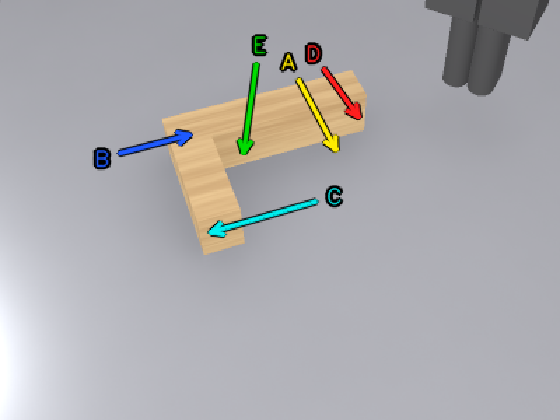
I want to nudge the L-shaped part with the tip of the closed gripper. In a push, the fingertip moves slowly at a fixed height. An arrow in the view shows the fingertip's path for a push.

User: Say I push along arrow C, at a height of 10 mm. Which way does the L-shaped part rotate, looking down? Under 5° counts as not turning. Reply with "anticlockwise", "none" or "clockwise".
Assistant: clockwise
